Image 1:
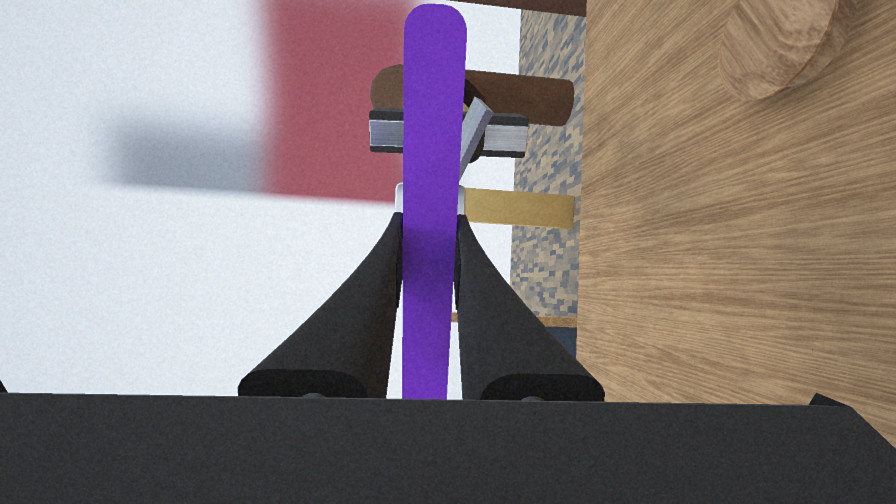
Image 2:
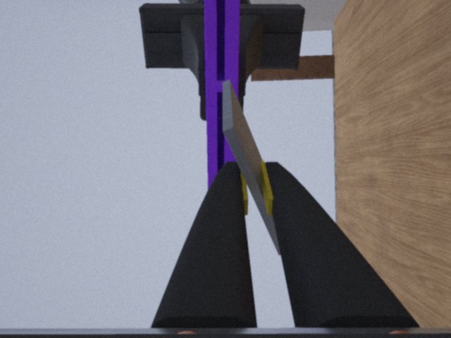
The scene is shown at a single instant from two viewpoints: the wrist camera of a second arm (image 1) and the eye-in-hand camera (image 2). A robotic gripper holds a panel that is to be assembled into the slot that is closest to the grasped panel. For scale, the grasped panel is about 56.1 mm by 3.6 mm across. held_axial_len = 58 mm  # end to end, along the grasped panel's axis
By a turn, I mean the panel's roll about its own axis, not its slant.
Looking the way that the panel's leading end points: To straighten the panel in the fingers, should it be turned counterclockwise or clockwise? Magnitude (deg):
clockwise, 23°

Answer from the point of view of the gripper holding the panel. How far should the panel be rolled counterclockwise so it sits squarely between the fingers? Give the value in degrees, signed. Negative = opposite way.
-23
